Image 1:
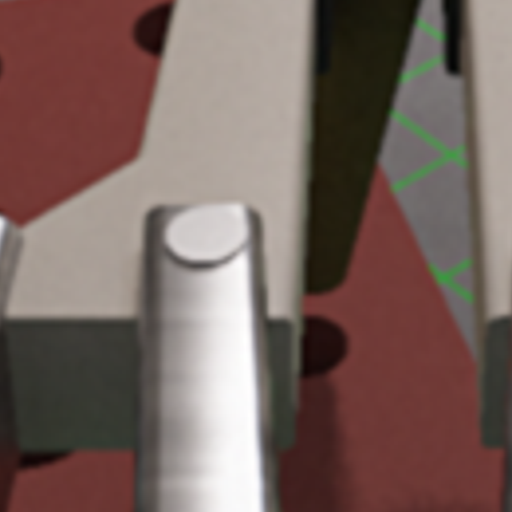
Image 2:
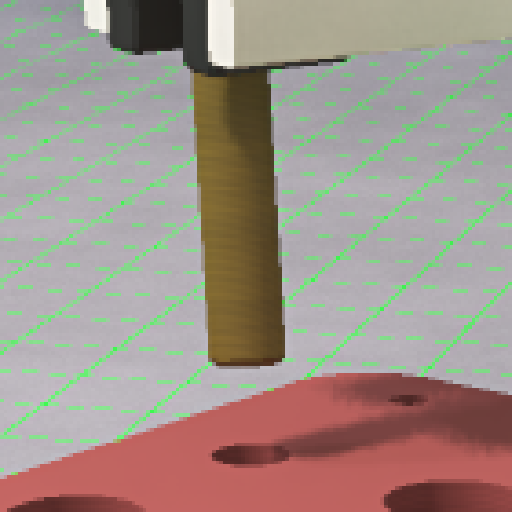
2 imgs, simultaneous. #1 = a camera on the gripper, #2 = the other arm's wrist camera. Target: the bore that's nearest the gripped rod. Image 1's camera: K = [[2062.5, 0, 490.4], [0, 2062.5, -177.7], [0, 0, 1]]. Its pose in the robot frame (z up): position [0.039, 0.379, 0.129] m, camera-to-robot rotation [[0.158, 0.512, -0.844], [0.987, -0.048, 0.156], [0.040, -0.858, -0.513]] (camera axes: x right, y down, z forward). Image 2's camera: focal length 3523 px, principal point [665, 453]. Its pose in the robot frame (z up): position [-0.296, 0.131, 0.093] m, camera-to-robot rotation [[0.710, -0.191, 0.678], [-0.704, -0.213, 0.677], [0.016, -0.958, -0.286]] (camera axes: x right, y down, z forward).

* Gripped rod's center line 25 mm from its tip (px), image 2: [232, 102]
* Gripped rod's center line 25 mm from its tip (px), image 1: [360, 53]
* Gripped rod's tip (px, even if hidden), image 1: [305, 269]
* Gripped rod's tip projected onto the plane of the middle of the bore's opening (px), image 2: [249, 455]
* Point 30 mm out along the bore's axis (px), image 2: [245, 148]
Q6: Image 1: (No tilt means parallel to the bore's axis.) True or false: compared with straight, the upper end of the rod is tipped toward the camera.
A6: True
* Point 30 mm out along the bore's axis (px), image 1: [304, 77]
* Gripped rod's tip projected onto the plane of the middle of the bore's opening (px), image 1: [306, 344]
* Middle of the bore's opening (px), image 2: [251, 454]
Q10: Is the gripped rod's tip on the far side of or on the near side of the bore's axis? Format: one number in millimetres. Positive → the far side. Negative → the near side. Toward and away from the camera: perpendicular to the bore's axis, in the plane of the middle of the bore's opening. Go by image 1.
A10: 0
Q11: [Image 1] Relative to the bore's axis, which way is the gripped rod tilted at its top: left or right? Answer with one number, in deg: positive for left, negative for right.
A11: -10
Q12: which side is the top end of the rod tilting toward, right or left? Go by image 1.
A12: right
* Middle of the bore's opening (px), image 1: [306, 345]
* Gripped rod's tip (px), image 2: [248, 365]
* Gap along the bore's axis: 9 mm
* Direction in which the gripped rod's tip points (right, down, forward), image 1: [-0.23, 0.81, 0.55]
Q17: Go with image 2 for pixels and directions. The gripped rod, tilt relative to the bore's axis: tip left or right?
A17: Right
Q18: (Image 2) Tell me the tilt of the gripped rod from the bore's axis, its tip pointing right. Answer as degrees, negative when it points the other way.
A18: 2
